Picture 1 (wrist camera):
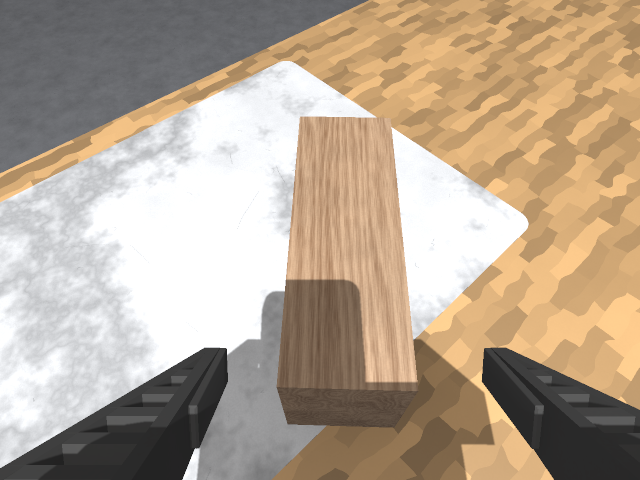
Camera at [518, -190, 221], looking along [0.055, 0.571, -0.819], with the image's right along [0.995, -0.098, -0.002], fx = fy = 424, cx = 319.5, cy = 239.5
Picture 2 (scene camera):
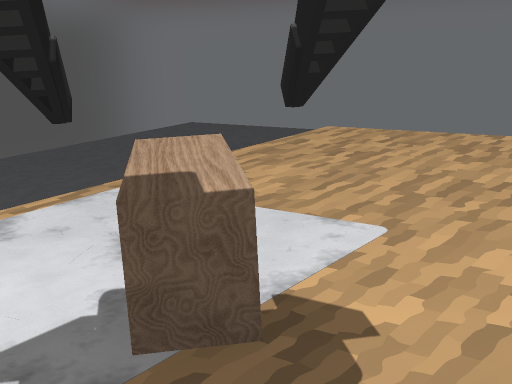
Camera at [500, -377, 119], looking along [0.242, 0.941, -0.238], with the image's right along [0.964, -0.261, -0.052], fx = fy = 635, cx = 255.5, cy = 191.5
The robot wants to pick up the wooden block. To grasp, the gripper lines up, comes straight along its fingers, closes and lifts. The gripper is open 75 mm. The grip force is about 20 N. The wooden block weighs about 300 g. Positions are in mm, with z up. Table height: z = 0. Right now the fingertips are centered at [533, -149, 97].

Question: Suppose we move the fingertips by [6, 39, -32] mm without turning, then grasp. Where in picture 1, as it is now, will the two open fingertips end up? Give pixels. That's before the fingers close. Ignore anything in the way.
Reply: [258, 295] and [442, 295]

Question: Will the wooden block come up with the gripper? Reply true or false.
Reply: false

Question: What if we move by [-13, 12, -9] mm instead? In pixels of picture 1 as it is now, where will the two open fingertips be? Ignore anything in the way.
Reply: [192, 341] and [422, 341]
